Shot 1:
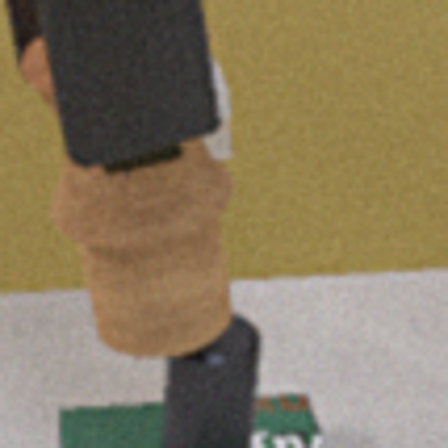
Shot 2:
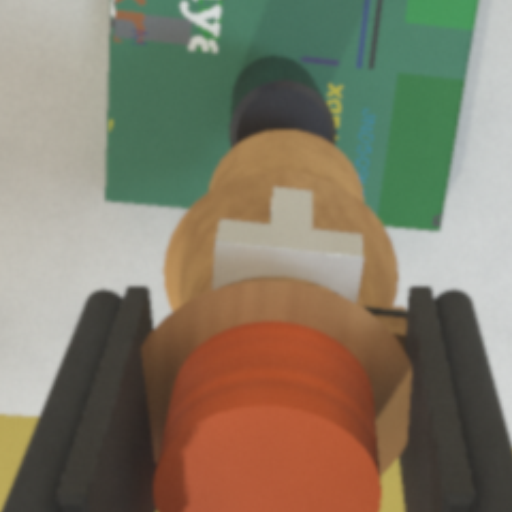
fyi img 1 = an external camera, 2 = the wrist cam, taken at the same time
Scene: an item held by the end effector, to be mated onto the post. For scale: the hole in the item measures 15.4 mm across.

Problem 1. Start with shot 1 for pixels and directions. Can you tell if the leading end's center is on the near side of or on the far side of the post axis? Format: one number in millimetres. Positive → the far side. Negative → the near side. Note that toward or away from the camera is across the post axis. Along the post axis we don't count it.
-2.8
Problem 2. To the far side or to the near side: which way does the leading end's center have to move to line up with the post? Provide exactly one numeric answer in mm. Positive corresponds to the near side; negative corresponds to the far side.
-2.8
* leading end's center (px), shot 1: (164, 319)
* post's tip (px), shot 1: (215, 332)
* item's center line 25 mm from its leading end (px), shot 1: (139, 182)
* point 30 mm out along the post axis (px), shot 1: (226, 169)
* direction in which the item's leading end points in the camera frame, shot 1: [0.17, 0.85, 0.49]
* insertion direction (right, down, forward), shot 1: [-0.02, 0.85, 0.53]
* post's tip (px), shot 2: (283, 136)
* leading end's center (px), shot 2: (286, 203)
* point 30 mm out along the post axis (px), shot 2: (295, 186)
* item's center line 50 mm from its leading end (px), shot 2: (272, 423)
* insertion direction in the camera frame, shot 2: [-0.07, -0.39, 0.92]
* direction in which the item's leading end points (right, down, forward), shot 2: [0.00, -0.55, 0.84]
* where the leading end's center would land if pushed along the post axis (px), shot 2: (284, 196)
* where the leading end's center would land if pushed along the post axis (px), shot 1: (163, 338)
